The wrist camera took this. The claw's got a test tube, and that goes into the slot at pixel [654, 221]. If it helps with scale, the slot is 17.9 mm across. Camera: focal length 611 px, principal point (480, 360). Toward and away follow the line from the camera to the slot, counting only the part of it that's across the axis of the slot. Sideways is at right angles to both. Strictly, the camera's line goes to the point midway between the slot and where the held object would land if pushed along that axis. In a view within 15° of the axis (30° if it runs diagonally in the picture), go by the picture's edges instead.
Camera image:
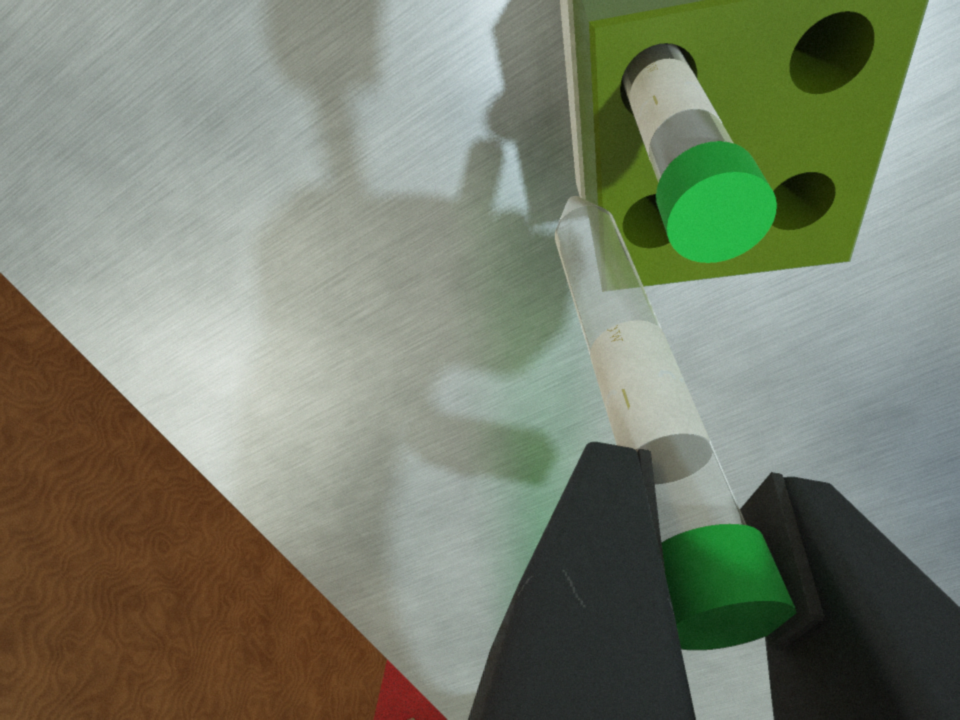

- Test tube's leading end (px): (574, 202)
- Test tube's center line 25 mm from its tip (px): (596, 262)
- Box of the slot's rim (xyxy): [622, 193, 687, 248]
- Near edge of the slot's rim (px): (649, 195)
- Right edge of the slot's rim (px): (687, 212)
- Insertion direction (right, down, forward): [0.03, -0.71, 0.70]
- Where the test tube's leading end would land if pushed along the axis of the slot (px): (570, 181)

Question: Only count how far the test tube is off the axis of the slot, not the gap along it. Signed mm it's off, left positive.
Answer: 19 mm

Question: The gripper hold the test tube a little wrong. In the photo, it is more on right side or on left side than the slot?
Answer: Left side

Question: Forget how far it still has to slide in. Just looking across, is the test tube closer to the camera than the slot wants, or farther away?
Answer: closer

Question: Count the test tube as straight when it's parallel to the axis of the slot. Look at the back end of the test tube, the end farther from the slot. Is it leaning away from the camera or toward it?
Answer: Away

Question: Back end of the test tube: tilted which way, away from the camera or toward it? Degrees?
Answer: Away from the camera, 4°

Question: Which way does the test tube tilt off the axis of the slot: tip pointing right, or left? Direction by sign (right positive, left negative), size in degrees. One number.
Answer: -6

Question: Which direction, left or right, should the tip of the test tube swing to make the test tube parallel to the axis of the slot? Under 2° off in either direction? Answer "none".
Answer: Right
